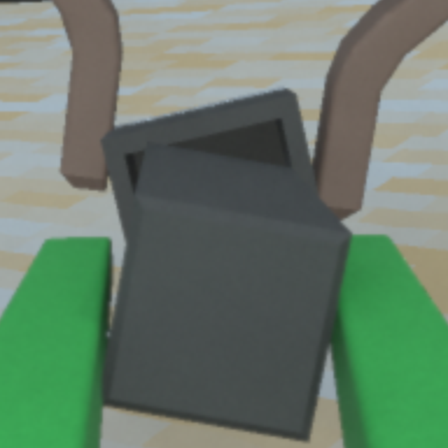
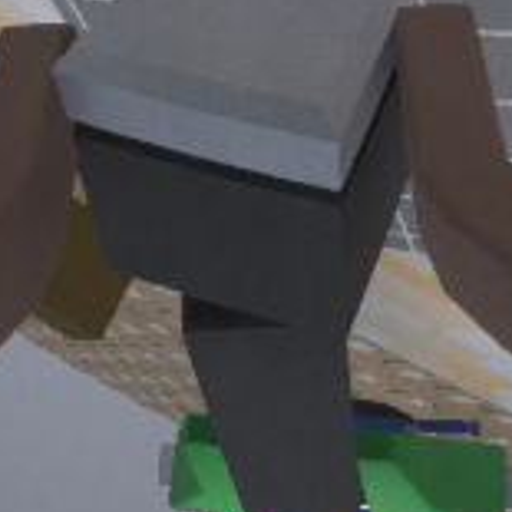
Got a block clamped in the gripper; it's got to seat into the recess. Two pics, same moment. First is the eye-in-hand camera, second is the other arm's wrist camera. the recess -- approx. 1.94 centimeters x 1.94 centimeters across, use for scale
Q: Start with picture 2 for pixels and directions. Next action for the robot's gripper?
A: Twist the block 23.6 degrees anticlockwise, as seen from its tail end. Move the block 1.7 mm to the right. Then slide it straight in.

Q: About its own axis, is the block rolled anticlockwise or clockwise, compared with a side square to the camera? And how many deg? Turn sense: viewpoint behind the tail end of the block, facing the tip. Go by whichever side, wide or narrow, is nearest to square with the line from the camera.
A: Anticlockwise, 5.4 degrees

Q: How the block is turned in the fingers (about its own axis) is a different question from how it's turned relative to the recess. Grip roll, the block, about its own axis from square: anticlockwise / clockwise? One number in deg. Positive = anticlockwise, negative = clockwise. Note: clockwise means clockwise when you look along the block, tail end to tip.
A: -11.1
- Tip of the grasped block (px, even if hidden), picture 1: [206, 225]
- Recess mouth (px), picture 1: [220, 214]
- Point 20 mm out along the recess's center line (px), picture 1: [223, 236]
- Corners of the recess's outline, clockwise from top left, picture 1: [124, 154], [281, 117], [315, 272], [160, 307]
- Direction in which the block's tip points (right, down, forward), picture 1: [0.01, -0.18, 0.98]
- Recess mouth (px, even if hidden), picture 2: [268, 216]
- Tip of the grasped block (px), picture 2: [258, 261]
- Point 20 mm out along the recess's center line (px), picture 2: [283, 322]
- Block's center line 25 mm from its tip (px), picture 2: [280, 375]
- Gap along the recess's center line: 8.3 mm
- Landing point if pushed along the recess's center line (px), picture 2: [251, 213]
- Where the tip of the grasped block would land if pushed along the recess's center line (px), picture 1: [205, 216]

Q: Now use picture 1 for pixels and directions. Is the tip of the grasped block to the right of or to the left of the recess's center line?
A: Left

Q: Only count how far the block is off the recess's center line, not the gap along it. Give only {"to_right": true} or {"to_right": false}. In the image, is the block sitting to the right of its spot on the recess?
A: {"to_right": false}
